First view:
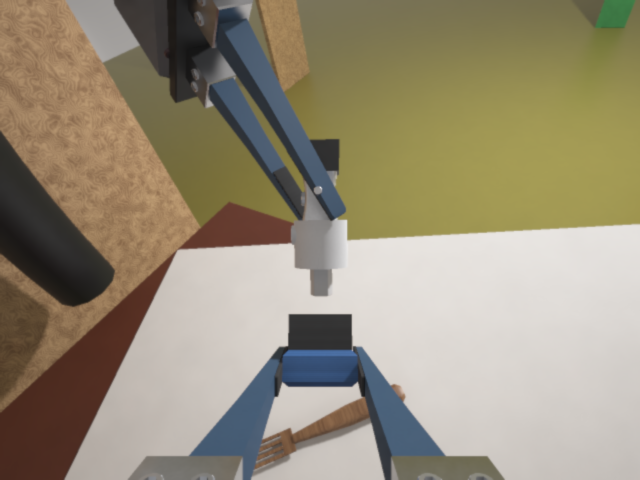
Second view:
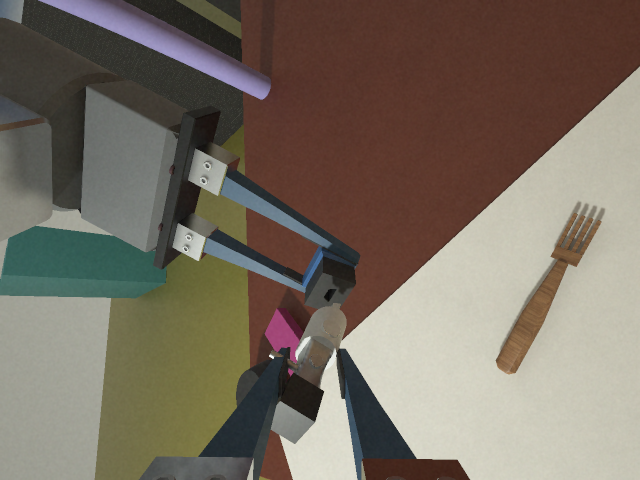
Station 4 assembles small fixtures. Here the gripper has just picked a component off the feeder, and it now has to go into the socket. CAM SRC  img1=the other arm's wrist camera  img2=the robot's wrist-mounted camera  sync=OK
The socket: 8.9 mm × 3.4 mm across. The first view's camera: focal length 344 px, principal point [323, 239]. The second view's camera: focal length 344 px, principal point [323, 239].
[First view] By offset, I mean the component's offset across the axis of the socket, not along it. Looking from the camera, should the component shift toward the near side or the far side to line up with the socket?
Near side

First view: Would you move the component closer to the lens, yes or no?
Yes

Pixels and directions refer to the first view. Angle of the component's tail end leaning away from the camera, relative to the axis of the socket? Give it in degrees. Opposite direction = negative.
-17

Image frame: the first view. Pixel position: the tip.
[321, 295]

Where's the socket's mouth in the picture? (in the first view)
[320, 314]

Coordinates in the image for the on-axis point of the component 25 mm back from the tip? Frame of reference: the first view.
[320, 231]

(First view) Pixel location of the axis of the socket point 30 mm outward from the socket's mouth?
[320, 237]

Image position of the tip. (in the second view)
[334, 308]

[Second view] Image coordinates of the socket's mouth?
[329, 294]

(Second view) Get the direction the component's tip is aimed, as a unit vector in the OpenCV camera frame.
[0.27, -0.44, 0.86]

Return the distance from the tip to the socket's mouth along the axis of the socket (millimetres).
7.4

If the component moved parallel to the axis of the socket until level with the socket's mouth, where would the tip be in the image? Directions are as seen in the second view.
[333, 296]

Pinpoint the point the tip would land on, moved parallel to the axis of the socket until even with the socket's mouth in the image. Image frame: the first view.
[321, 315]

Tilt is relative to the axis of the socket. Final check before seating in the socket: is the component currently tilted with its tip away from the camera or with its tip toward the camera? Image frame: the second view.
It is tilted with its tip 8° away from the camera.

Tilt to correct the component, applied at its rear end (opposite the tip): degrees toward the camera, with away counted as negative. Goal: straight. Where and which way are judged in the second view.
-8°
